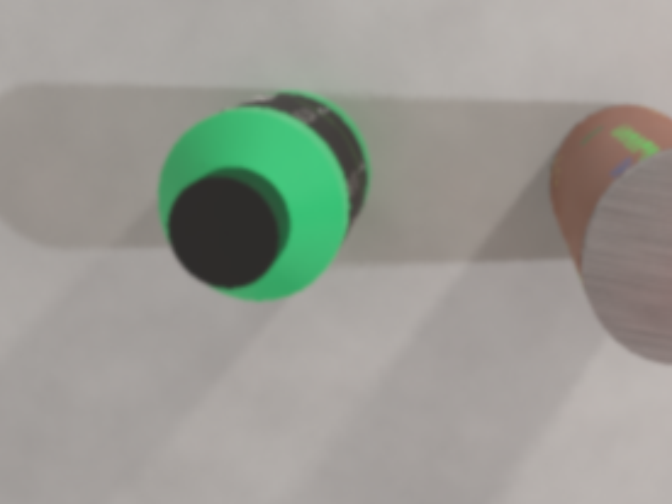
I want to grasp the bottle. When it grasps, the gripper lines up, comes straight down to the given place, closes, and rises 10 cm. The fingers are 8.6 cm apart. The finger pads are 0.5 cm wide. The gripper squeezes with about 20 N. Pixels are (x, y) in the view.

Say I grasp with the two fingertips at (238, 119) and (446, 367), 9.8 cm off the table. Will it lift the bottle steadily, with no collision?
No
